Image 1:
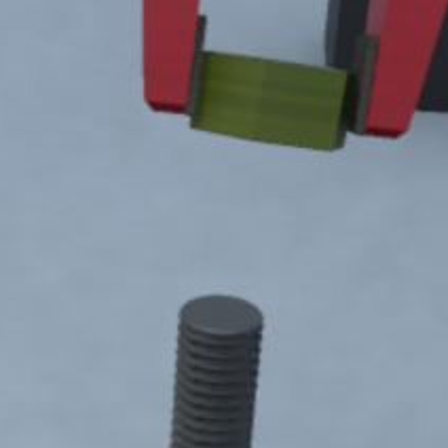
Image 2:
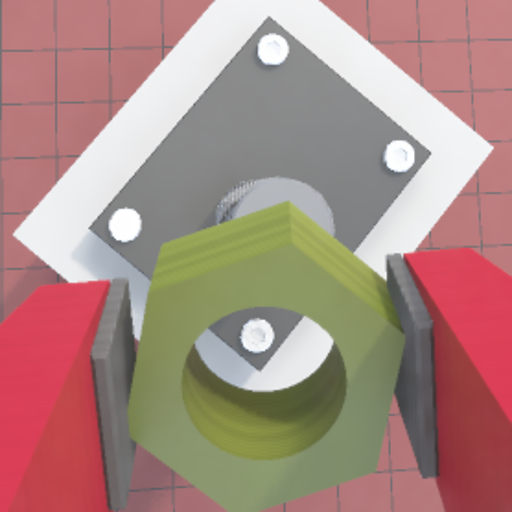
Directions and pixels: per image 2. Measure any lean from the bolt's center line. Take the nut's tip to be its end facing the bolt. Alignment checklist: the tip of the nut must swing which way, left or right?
left

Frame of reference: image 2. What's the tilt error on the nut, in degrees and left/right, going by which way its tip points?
4° right

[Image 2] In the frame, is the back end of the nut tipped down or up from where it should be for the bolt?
down

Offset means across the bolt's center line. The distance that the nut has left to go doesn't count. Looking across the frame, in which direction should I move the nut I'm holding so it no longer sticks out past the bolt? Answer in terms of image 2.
To the right.

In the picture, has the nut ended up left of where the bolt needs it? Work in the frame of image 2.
Yes

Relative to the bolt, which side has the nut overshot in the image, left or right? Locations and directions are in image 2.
Left

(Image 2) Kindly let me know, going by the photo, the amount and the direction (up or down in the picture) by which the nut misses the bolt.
Down, 9 mm

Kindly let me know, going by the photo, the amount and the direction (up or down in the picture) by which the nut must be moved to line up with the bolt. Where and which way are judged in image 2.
Up, 9 mm
